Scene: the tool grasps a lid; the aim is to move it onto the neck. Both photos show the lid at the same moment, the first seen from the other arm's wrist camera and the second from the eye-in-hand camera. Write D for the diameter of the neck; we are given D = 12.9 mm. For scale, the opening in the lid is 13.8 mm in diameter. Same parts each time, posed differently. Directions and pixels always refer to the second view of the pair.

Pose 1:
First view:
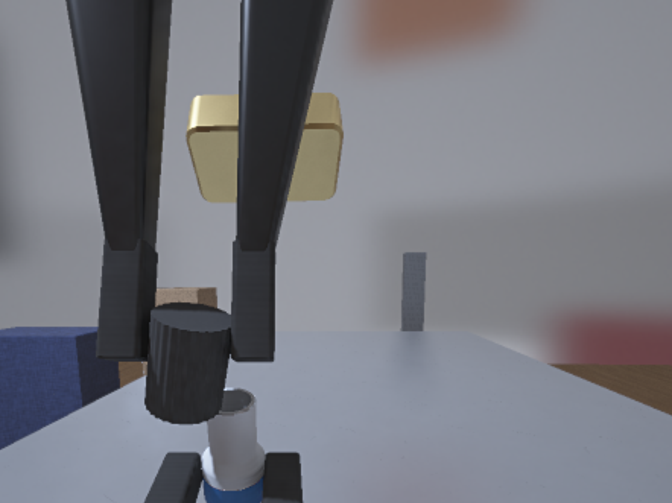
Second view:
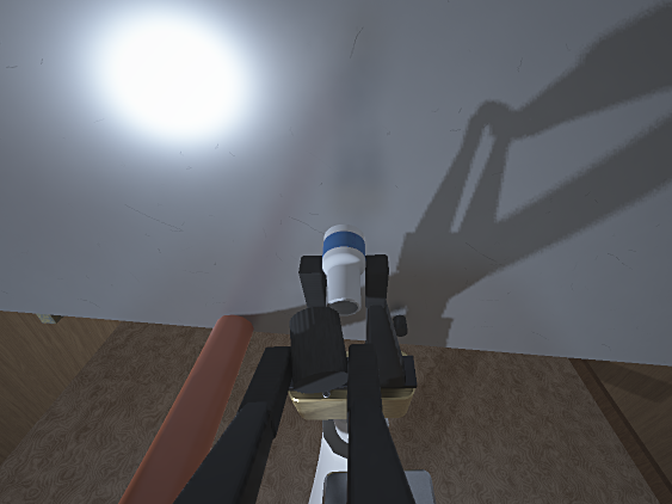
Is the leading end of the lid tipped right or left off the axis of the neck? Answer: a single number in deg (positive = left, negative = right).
+10
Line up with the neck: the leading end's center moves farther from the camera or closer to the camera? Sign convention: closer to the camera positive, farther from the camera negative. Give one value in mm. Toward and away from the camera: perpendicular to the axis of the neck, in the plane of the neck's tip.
+5.6

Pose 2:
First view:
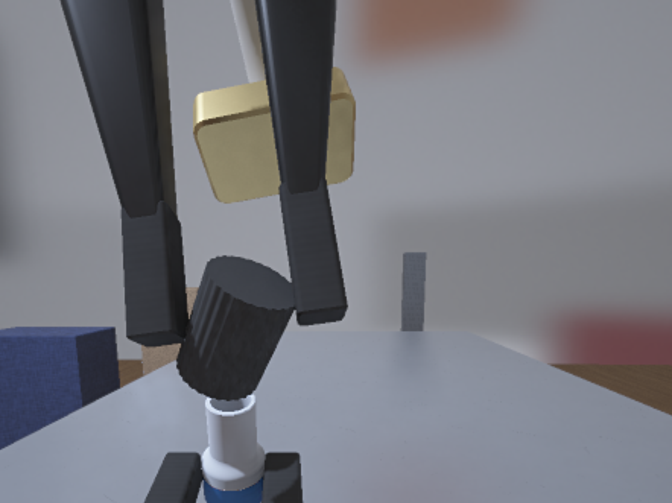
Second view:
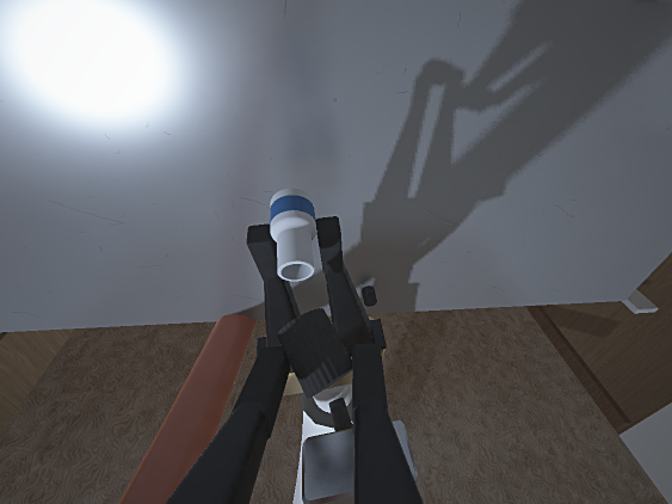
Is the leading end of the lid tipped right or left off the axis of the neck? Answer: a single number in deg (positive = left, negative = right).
+23
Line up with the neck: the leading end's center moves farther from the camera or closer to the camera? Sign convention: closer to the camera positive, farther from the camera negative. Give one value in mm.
+10.8

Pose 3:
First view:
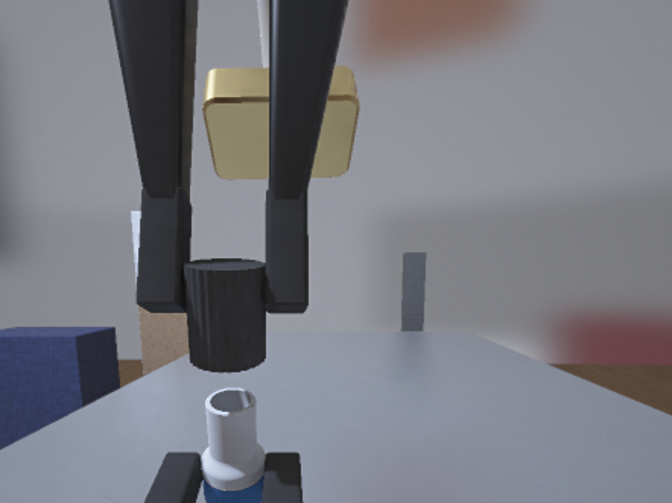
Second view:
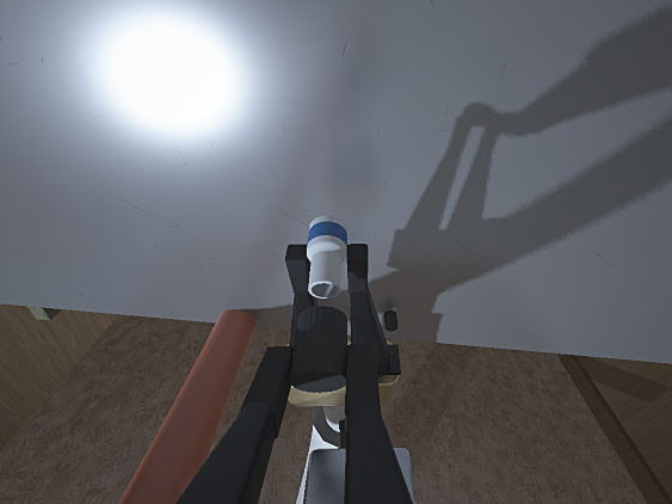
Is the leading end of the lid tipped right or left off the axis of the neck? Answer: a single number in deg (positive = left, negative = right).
0
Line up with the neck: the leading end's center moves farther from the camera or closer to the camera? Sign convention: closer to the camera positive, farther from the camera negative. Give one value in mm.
+0.2

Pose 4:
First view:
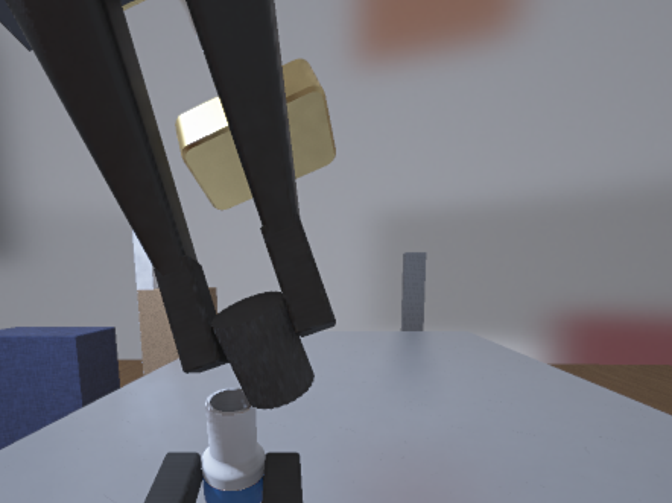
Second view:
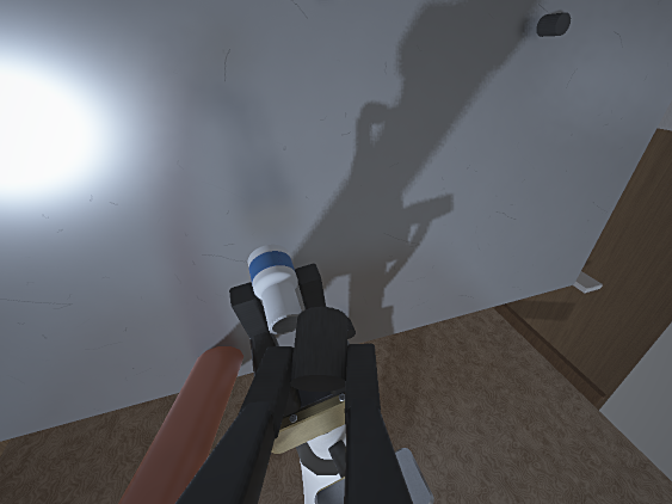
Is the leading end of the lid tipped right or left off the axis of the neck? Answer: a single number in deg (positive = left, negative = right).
-21
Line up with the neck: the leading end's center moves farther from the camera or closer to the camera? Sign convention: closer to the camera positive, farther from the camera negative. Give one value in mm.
-1.2
